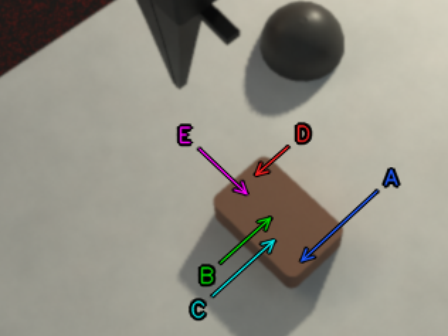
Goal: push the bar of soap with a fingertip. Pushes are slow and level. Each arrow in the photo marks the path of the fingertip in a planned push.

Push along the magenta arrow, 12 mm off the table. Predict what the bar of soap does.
It slides along with almost no turn.
